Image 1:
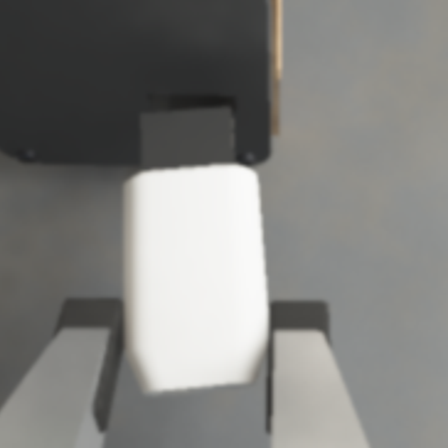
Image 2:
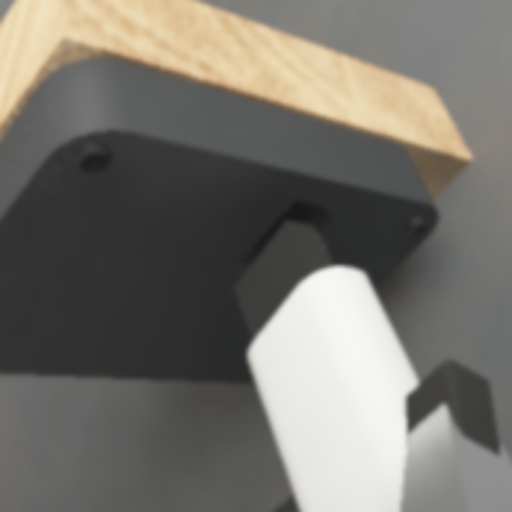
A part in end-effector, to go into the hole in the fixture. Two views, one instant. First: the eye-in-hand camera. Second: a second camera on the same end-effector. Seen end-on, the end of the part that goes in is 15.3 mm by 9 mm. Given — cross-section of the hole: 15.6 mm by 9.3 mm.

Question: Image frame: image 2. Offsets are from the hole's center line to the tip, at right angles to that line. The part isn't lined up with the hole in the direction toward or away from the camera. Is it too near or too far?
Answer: Too near
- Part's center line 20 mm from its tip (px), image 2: (326, 364)
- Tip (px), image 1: (188, 120)
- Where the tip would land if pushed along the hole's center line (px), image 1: (190, 98)
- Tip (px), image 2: (281, 256)
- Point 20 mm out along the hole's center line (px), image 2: (326, 345)
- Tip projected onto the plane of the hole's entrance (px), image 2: (274, 233)
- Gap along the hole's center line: 4.5 mm
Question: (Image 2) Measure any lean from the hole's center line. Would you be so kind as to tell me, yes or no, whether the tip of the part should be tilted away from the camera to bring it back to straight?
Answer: No
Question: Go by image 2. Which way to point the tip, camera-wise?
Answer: Toward the camera.
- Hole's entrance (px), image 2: (290, 235)
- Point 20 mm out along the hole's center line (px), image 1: (186, 209)
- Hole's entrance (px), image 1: (193, 106)
